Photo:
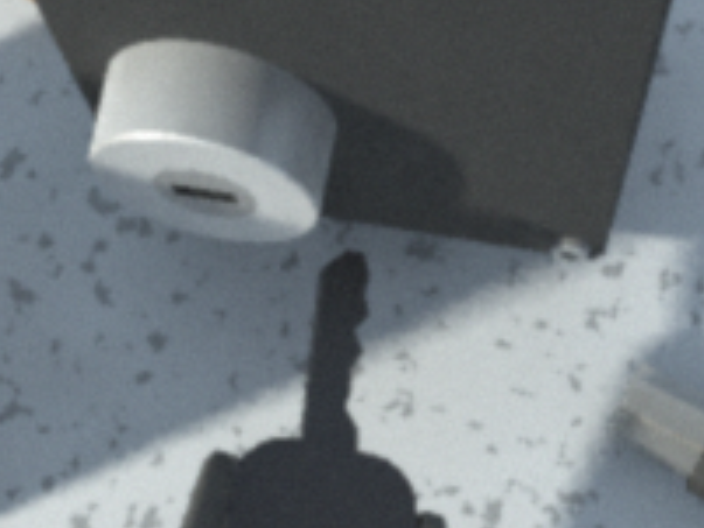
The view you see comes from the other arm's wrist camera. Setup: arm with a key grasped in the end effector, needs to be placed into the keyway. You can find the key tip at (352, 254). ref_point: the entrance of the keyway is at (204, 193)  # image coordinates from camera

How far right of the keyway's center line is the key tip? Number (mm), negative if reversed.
21
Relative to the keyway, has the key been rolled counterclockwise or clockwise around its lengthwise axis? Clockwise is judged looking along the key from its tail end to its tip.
Clockwise
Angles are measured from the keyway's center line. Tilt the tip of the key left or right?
Right
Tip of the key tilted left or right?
Left
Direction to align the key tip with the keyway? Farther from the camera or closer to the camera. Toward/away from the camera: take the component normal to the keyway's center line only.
Closer
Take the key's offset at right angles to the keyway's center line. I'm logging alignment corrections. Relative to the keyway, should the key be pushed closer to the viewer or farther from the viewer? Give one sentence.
It should be pushed closer to the viewer.
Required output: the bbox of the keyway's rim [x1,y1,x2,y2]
[169, 182, 239, 204]
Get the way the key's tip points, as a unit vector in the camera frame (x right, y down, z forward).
[0.11, -0.99, 0.12]
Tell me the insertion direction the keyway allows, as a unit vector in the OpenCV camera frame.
[0.17, -0.98, 0.13]
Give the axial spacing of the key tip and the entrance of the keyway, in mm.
2 mm
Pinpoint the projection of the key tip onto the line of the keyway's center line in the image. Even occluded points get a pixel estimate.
(202, 205)
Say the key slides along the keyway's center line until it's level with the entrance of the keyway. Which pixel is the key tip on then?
(354, 243)
